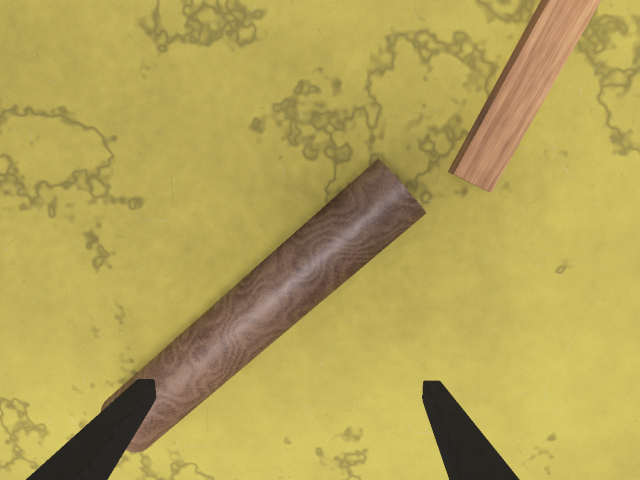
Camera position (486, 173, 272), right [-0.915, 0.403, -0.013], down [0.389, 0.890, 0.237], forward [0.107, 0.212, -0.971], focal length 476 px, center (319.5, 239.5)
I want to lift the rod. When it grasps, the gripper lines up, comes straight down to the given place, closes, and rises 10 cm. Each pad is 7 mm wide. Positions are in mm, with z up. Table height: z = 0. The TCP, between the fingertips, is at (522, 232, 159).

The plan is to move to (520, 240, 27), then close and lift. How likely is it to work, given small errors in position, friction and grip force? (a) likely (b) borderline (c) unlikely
c

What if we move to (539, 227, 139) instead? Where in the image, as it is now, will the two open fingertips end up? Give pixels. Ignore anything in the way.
(124, 359) and (353, 360)

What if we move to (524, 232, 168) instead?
(136, 411) and (424, 413)
